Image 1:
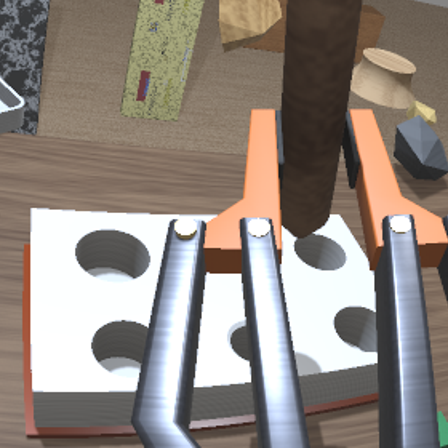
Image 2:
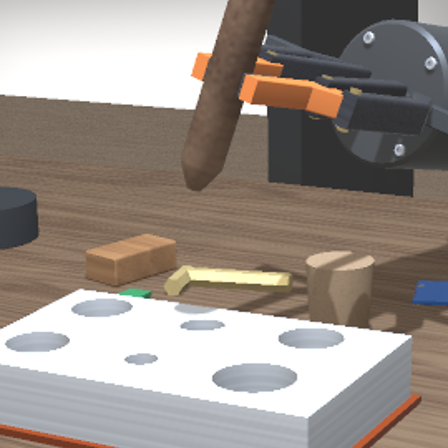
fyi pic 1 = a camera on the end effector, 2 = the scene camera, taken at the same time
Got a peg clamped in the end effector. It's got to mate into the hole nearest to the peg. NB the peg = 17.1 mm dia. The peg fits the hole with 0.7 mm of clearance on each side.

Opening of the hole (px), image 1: [255, 341]
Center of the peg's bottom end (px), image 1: [299, 231]
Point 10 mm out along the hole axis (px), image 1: [262, 324]
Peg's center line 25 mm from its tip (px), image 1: [306, 179]
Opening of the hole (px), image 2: [202, 322]
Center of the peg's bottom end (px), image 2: [193, 189]
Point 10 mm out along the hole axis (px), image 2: [201, 298]
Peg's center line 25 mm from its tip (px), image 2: [212, 127]
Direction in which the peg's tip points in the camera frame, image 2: [-0.26, 0.89, 0.38]
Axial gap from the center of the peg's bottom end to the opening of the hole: 0.0553 m
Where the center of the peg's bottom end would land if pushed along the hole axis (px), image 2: [197, 323]
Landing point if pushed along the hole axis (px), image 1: [256, 337]

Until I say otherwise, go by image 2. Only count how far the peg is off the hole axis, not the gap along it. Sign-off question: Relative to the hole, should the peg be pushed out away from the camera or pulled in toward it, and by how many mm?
Out away from the camera, 1.0 mm

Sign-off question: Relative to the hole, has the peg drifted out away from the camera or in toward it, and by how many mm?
In toward the camera, 1.0 mm

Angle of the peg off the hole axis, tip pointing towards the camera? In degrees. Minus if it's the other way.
-1

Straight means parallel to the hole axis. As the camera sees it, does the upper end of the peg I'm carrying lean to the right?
Yes

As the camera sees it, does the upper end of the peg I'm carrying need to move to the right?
No
